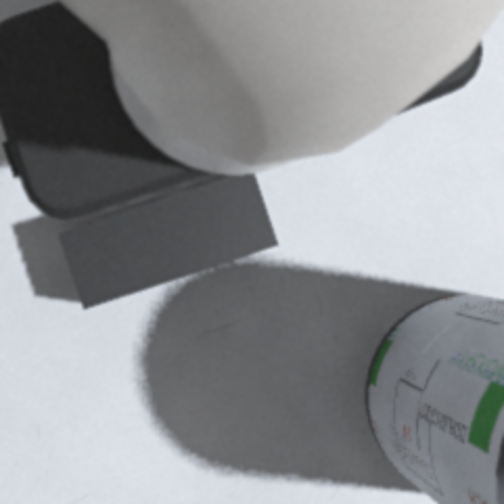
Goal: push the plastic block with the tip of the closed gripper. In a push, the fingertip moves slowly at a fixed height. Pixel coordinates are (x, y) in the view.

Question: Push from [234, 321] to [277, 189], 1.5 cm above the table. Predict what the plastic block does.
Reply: It slides, and turns counterclockwise by about 35° (seen from above).
